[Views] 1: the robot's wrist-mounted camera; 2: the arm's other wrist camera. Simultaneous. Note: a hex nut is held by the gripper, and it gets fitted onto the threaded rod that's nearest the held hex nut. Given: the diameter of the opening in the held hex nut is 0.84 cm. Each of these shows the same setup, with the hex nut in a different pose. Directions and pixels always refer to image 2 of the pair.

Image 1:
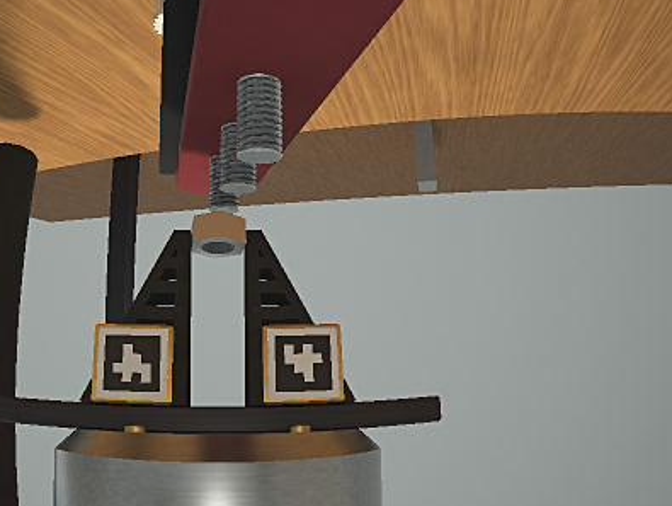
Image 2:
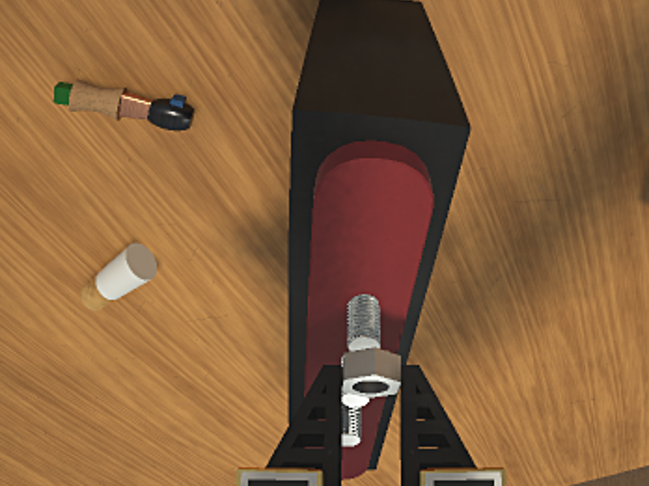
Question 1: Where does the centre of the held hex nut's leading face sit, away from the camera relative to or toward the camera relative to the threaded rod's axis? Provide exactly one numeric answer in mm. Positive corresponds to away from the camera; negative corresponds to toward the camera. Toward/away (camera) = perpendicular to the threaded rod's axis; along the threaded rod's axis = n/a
0.8
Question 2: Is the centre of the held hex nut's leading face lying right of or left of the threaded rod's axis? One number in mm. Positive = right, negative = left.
1.5
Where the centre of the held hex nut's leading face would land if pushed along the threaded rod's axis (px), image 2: (370, 349)

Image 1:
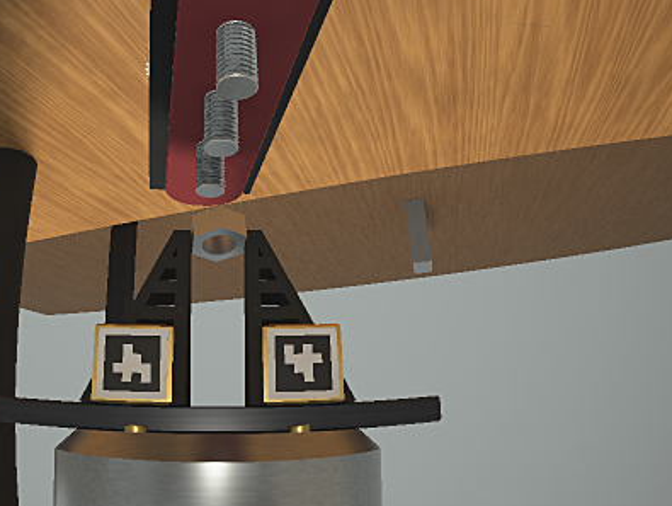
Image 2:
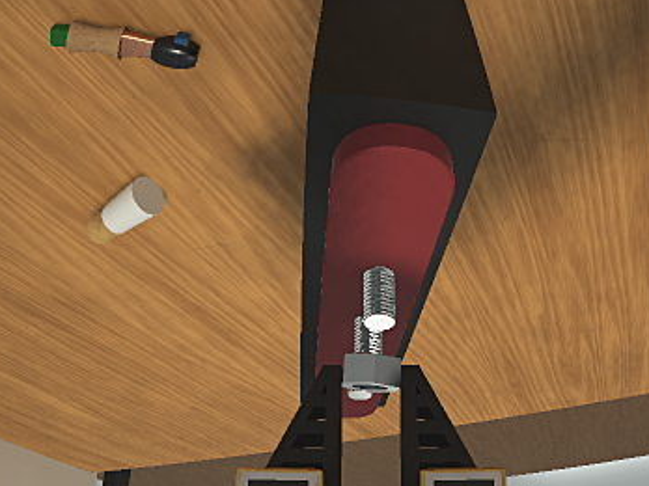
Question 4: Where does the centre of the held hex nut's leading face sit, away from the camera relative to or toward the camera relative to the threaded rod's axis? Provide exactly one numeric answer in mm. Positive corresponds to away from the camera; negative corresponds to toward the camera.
0.8
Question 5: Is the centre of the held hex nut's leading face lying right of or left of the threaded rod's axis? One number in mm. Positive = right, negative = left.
-1.7
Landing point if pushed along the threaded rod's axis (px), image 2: (372, 324)

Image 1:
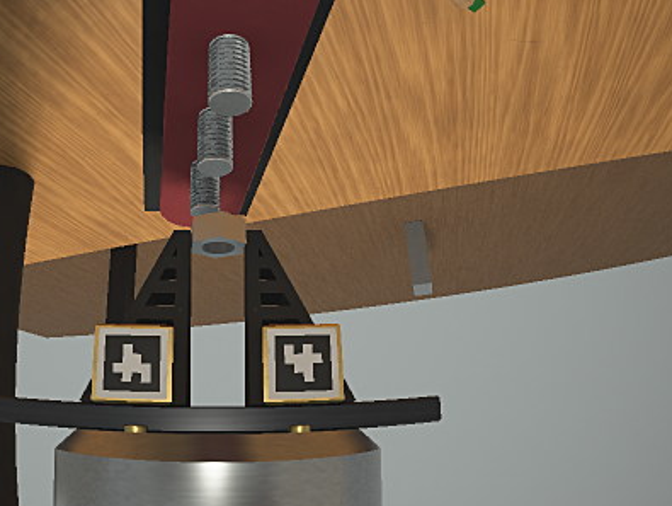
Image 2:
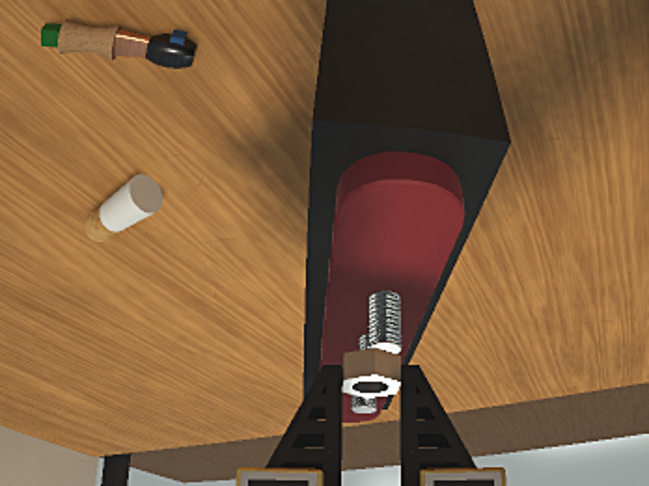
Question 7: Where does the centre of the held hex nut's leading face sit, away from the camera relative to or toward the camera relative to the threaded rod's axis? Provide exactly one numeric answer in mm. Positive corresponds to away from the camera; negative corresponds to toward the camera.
-0.1
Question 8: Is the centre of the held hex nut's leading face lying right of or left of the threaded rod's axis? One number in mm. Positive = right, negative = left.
-3.4
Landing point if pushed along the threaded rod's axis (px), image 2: (370, 349)

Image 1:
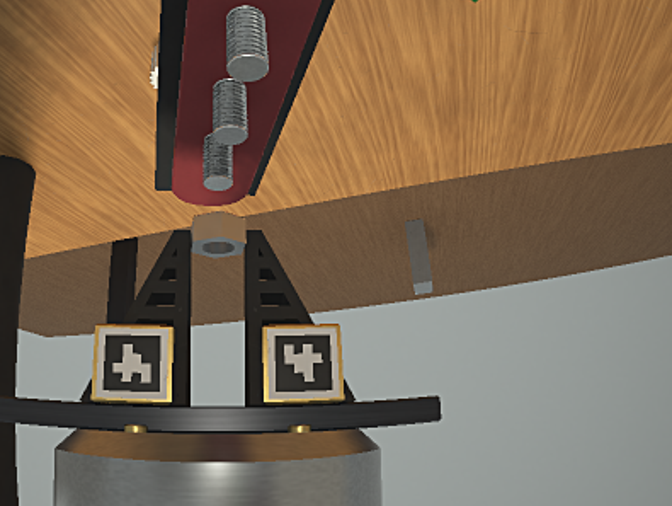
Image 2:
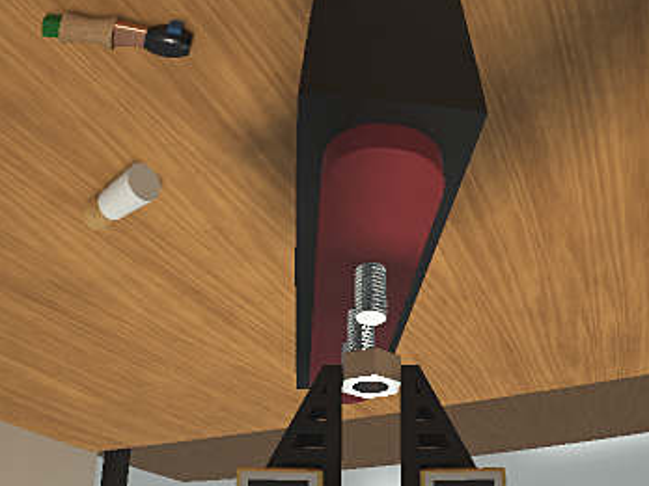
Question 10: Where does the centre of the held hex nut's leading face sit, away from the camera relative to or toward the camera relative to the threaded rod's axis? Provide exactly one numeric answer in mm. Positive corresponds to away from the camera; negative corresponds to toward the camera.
0.0
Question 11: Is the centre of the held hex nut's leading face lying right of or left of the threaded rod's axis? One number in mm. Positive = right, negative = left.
0.0
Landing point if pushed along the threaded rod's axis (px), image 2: (370, 318)
